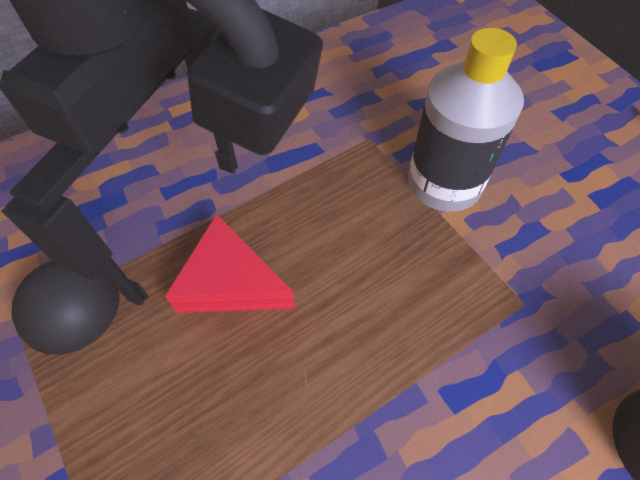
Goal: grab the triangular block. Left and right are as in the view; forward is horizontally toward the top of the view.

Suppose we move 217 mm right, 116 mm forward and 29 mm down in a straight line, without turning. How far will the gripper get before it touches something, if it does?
About 151 mm
